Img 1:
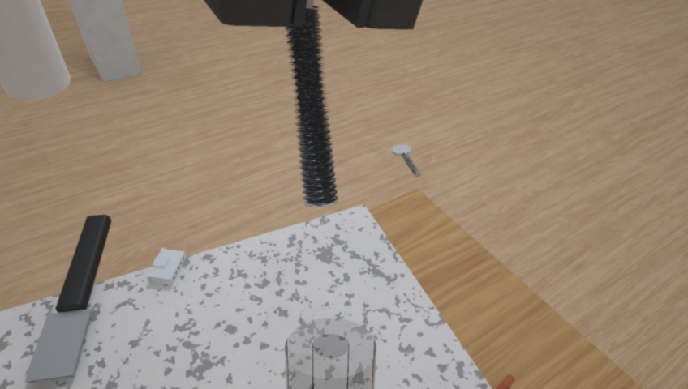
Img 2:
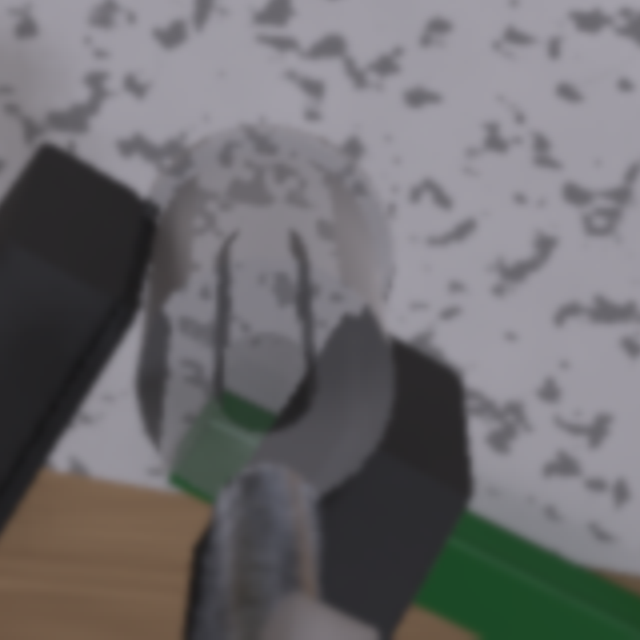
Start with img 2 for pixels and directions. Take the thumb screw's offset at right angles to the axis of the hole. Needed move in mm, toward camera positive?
-3.8 mm

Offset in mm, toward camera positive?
3.8 mm

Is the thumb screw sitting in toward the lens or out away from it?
in

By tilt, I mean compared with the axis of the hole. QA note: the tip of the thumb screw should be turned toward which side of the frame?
Left

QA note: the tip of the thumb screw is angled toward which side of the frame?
Right

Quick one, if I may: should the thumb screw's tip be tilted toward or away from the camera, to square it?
Toward

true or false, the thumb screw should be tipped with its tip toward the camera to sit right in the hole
true

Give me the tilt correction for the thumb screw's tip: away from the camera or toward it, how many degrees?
Toward the camera, 8°
